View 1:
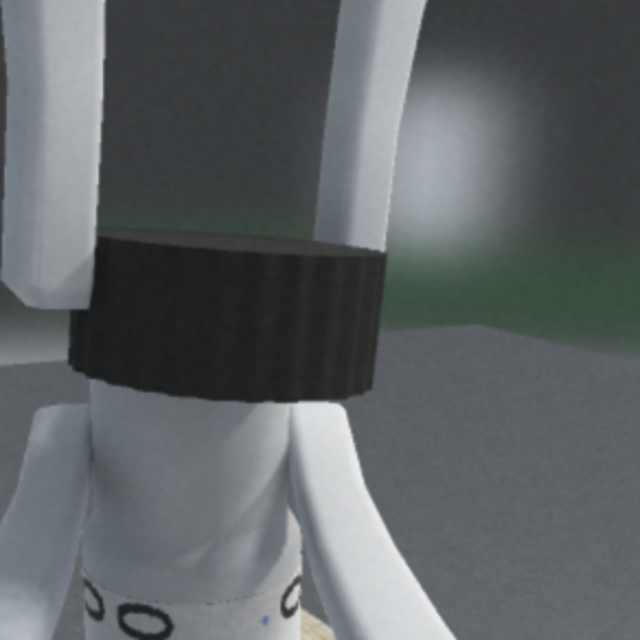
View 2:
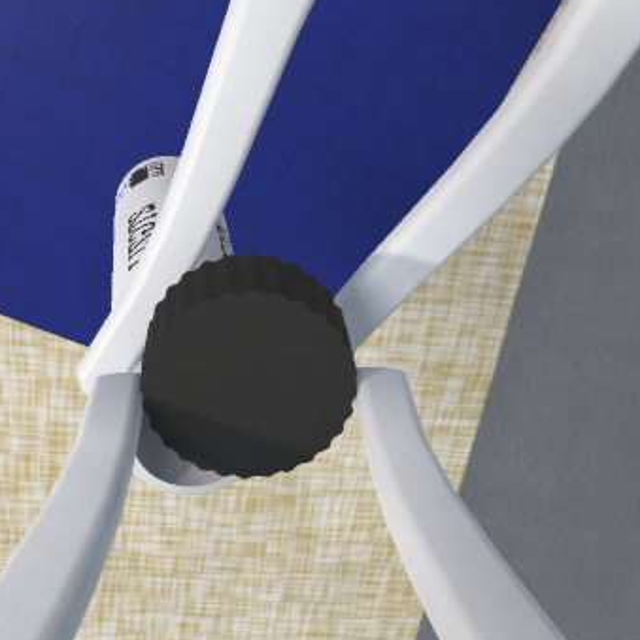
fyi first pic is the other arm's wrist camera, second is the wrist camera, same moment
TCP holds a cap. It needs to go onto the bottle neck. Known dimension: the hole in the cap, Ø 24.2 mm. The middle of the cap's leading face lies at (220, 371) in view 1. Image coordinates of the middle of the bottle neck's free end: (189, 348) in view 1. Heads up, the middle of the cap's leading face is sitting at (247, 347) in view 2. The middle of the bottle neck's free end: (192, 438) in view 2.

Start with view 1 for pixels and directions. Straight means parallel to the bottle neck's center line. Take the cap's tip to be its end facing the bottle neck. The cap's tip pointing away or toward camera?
toward

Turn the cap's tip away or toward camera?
away

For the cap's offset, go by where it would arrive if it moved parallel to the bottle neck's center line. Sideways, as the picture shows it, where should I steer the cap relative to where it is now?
Further left

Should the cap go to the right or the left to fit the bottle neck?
It should go to the left.

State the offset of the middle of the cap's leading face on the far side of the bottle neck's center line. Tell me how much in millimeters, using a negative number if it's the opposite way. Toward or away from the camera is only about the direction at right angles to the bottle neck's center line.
-18

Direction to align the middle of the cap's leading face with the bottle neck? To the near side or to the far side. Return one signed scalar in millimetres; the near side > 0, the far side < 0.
-18

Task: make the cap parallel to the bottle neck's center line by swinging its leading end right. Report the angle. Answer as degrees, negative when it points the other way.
4.7

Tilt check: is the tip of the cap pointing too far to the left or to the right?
left

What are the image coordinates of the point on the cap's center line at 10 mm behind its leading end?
(228, 266)

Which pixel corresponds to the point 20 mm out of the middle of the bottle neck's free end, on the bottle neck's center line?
(187, 165)

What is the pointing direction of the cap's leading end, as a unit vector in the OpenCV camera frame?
[-0.07, 0.97, 0.24]

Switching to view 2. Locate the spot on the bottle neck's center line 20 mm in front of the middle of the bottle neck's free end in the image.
(201, 519)

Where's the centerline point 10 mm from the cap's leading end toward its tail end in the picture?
(248, 381)

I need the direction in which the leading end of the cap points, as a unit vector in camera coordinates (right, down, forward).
[-0.02, -0.52, 0.85]

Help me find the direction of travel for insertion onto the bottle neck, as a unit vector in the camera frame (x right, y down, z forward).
[-0.11, -0.53, 0.84]

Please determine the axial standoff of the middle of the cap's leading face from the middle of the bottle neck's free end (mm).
2

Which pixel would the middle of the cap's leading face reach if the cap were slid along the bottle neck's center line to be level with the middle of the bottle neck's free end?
(246, 342)

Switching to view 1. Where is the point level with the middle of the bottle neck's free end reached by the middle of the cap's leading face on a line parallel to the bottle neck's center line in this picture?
(220, 386)

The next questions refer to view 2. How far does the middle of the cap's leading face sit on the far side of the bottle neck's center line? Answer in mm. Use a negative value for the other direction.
-15

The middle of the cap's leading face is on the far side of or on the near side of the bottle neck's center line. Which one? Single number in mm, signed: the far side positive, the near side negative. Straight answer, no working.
-15
